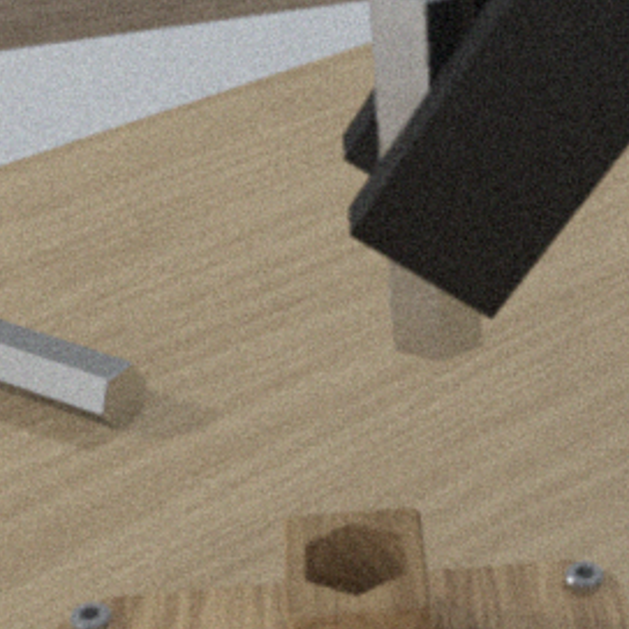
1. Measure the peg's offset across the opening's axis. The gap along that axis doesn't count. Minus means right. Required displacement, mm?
13 mm
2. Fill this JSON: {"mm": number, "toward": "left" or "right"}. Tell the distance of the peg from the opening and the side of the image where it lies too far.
{"mm": 13, "toward": "right"}
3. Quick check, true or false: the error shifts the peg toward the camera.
False
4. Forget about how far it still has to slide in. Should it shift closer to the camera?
Yes
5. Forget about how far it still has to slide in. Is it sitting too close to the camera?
No
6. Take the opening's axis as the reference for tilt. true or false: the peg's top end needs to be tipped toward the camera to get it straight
true
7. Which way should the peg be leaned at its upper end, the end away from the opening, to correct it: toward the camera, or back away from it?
Toward the camera
